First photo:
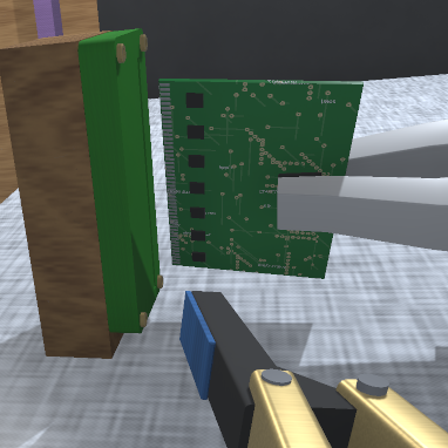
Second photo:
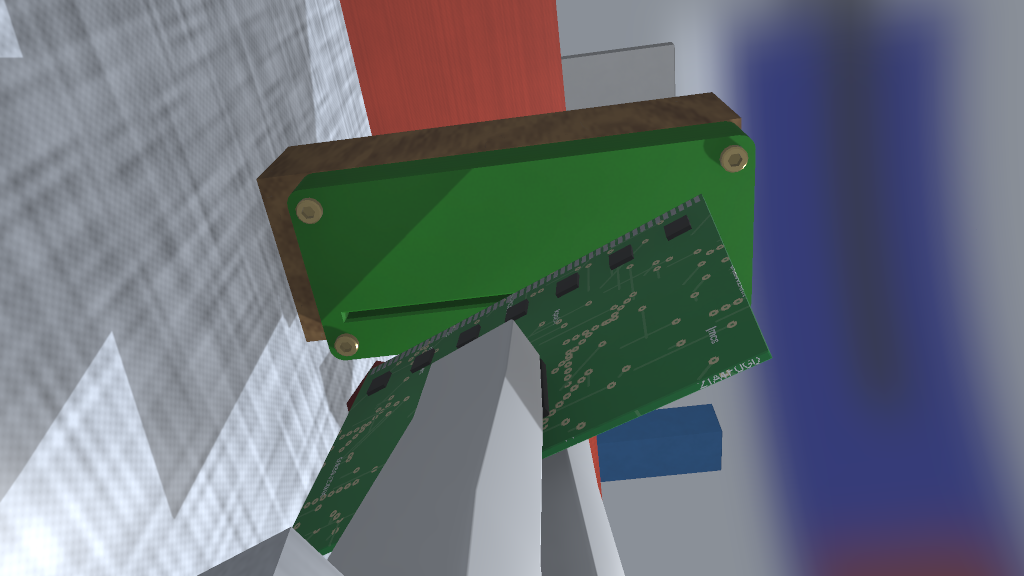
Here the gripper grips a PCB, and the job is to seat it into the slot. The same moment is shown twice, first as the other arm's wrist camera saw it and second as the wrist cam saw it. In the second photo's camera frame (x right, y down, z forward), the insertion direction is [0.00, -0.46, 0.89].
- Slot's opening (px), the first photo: (147, 181)
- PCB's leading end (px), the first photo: (166, 184)
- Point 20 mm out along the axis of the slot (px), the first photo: (193, 179)
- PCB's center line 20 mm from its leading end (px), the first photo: (214, 187)
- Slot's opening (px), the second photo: (525, 296)
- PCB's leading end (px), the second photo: (523, 291)
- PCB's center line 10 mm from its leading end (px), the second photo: (519, 309)
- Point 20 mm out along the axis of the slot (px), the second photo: (526, 334)
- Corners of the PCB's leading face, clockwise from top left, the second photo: (377, 365), (691, 198), (694, 204), (380, 369)
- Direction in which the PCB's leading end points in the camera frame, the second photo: [0.09, -0.45, 0.89]
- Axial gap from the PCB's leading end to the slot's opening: 1.0 cm
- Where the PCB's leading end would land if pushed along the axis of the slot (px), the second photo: (522, 274)
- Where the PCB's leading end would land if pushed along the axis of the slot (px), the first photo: (144, 185)
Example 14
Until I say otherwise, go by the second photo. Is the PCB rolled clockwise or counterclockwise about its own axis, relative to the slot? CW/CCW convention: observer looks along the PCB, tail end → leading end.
Counterclockwise
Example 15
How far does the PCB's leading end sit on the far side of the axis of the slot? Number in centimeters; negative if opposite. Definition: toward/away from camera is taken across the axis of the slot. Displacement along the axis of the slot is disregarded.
-0.7
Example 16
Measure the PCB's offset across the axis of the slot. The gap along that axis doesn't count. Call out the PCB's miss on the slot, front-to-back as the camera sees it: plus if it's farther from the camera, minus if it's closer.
-7 mm
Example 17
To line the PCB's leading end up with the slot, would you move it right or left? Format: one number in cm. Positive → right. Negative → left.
0.0
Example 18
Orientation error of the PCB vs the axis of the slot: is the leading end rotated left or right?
Right
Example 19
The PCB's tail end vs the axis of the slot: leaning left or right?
Left
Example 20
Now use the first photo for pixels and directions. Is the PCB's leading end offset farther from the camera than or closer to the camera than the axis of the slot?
Closer
